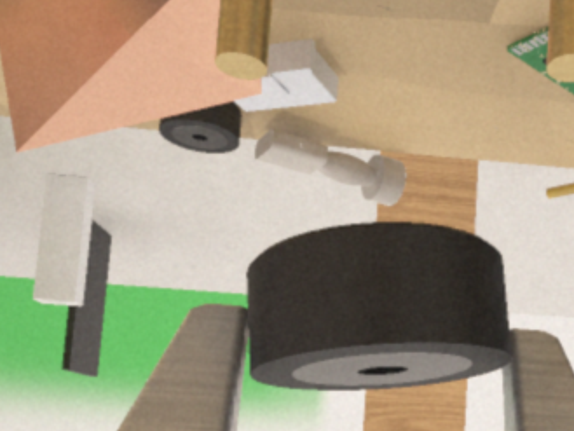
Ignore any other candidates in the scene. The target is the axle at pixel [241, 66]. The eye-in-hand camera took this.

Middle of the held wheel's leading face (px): [376, 266]
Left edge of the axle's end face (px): [214, 62]
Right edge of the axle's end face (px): [267, 70]
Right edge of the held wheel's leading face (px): [497, 265]
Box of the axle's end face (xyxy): [214, 52, 267, 79]
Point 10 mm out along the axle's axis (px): [232, 164]
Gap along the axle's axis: 17.2 mm
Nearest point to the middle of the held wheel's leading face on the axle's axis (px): [226, 237]
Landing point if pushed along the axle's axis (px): [386, 112]

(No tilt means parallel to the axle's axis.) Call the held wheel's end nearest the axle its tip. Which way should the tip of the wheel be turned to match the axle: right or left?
Right

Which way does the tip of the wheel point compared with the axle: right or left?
Left

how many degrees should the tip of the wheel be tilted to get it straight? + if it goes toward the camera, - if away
+5°

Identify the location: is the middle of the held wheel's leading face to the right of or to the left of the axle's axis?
Right

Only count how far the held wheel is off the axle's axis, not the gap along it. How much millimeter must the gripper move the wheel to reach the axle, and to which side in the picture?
15.1 mm to the left

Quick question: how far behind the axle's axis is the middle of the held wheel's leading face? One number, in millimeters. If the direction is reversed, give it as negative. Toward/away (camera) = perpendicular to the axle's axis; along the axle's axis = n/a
5.3

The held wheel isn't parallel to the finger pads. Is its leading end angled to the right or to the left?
Left
